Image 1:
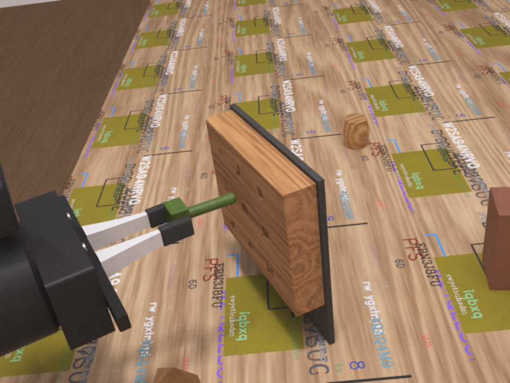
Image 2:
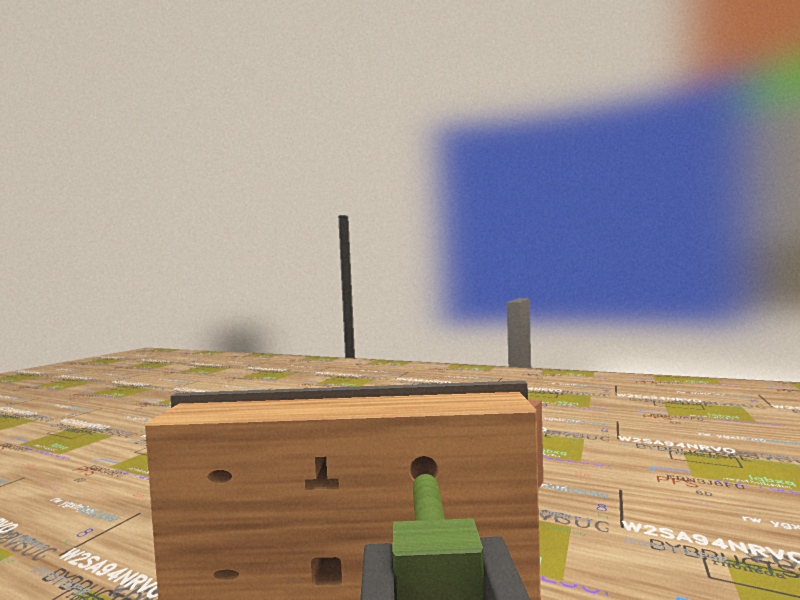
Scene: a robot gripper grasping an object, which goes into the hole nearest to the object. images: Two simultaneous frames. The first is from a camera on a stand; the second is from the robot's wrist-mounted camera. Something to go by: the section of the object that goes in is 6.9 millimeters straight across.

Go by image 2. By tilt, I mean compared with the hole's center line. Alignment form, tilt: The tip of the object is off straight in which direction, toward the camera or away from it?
The tip is off straight by 2° away from the camera.
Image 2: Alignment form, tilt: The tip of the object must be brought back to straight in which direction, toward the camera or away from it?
The tip must be brought back 2° toward the camera.
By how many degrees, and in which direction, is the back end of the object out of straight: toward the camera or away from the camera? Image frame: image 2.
2°, toward the camera
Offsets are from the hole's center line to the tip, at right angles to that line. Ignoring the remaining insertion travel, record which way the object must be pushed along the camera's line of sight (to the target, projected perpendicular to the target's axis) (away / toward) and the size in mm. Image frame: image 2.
Away, 3.4 mm
